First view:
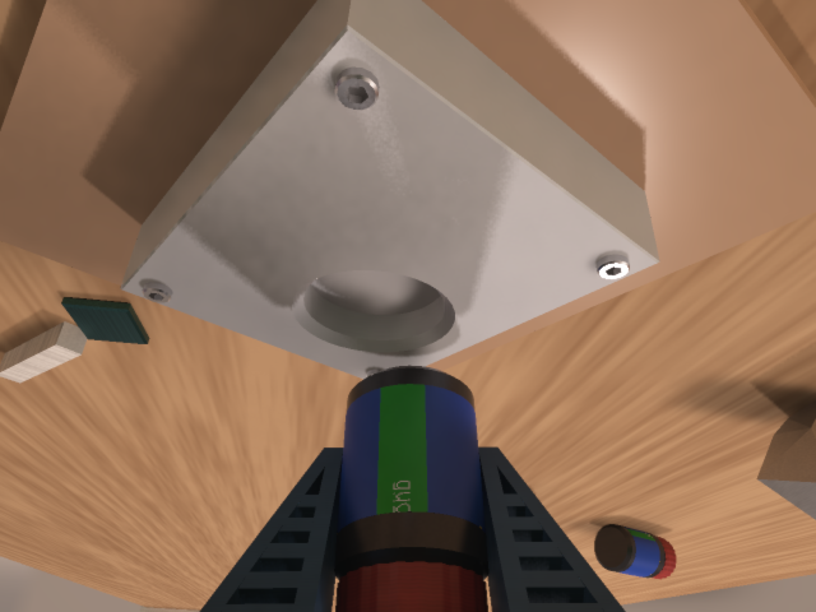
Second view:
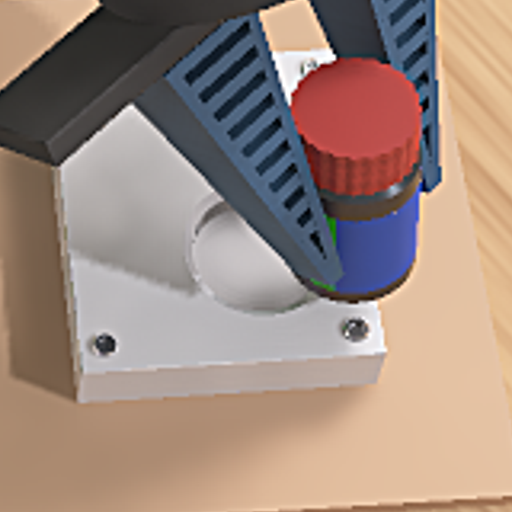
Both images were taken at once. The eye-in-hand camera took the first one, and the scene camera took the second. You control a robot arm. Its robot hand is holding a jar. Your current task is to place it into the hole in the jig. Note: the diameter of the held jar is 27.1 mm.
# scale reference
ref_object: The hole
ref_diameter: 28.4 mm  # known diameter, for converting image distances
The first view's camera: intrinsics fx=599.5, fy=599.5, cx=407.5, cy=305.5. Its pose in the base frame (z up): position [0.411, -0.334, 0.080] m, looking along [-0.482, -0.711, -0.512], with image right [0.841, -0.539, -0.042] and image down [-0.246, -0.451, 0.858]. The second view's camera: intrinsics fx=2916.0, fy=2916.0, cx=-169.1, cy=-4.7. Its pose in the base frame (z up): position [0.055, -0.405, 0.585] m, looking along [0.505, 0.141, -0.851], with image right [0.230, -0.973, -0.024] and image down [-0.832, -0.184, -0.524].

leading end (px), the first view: x=410, y=396
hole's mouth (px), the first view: x=373, y=316
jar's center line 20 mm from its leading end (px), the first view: x=411, y=484
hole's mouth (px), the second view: x=259, y=246
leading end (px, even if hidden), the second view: x=350, y=255
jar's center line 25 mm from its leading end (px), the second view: x=352, y=184
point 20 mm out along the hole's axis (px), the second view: x=268, y=203
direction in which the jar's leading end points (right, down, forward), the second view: [0.12, 0.65, 0.75]
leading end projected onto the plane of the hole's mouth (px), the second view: x=344, y=275
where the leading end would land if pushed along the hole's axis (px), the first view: x=412, y=356
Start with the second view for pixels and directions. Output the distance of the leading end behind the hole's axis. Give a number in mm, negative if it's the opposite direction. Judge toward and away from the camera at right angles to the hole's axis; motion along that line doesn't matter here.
-1.5
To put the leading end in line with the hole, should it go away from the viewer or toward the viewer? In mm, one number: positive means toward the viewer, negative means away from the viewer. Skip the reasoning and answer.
-1.5
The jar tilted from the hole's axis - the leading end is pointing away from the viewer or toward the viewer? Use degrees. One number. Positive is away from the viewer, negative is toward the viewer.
-7
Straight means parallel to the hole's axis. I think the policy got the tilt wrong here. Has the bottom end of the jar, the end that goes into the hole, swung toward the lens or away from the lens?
toward
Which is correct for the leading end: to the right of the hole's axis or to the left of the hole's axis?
right
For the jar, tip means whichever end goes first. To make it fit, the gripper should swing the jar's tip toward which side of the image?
Left
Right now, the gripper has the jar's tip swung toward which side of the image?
Right
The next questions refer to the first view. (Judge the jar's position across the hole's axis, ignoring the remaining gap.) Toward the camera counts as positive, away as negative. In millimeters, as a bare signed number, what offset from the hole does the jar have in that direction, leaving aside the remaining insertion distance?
-17.0
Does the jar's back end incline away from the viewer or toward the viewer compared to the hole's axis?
toward
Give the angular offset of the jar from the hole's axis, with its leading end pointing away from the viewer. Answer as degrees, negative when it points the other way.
10
